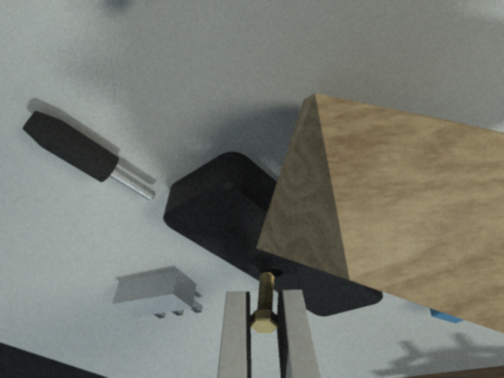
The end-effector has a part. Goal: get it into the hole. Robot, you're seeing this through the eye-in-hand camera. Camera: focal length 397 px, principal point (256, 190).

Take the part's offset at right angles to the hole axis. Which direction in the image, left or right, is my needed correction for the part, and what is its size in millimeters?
Right, 2.8 mm
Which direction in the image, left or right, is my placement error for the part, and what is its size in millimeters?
Left, 2.8 mm
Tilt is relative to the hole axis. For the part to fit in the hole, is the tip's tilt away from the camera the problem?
Yes
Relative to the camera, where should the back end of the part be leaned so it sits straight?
Away from the camera
